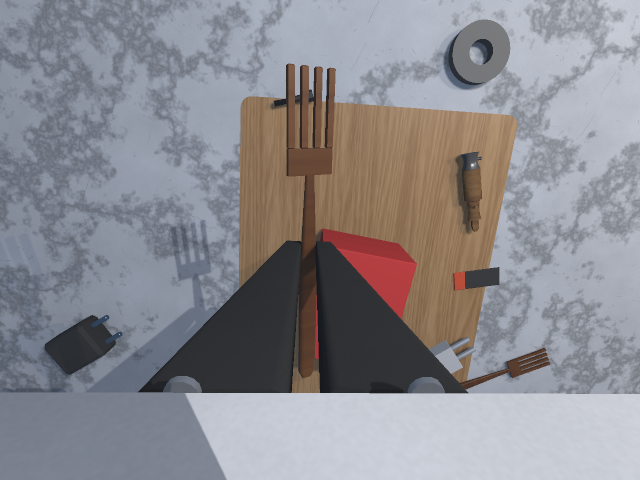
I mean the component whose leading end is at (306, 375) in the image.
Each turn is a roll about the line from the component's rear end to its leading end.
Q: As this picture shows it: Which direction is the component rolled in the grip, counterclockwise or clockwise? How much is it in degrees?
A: counterclockwise, 26 deg
